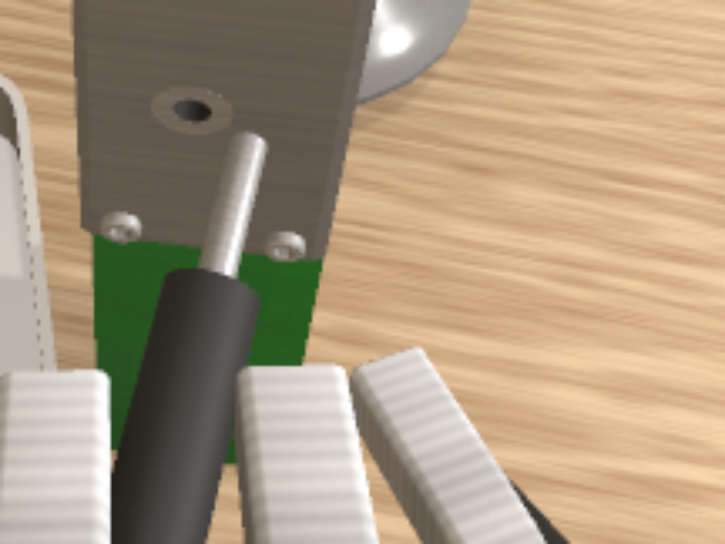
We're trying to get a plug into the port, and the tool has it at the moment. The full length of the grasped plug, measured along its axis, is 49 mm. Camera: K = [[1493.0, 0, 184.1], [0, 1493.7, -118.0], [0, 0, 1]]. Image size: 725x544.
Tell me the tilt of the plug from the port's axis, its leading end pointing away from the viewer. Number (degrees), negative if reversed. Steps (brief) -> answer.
If it were straight, the plug would be seen about 57° from end-on
It's seen about 61° from end-on
Its tail end leans 61 - 57 = 4° away from the viewer, so its leading end points toward the viewer
Final answer: -4
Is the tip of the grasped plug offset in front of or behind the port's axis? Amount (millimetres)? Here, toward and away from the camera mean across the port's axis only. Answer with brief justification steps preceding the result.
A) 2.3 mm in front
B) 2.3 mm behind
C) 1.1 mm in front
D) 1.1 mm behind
Leading end at [250, 138], port at [192, 110]
Gap along the axis ≈ 4.2 mm
Pushed straight in, it lands at [253, 106]
Its miss has a component of 12.0 px toward the viewer
Scale that way ≈ 5.15 px/mm
Offset = 12.0 / 5.15 = 2.3 mm
Final answer: A
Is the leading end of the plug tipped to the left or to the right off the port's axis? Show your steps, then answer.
Leading end at [250, 138]
30 mm back along its center line: [183, 408]
If it were straight, that would be at [223, 407]
The difference has a component of 39.7 px to the left
At about 10.57 px/mm, that's 39.7 / 10.57 = 3.8 mm
Its tail end leans asin(3.8 / 30) = 7° that way, so its leading end points to the right
Final answer: right
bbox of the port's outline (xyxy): [172, 99, 211, 122]
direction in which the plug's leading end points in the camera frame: [0.24, -0.75, 0.61]
